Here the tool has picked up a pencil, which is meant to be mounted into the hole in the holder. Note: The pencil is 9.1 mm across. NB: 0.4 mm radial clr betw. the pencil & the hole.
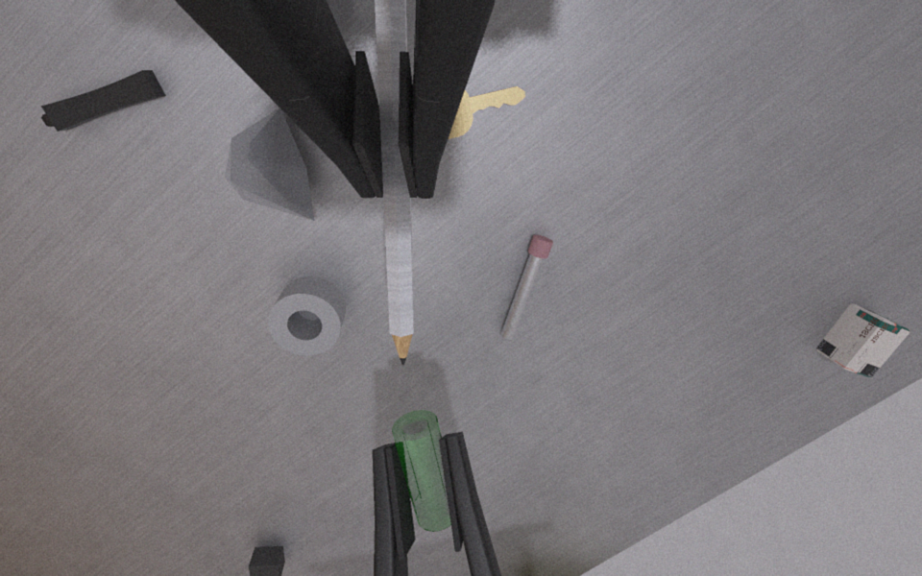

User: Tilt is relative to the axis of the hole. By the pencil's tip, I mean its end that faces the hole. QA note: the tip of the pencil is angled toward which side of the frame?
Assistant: Left
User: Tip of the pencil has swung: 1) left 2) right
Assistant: 1
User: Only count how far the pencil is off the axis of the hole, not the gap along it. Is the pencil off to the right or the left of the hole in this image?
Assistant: The right
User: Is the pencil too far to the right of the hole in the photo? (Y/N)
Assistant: Y
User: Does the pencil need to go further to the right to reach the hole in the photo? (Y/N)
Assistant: N
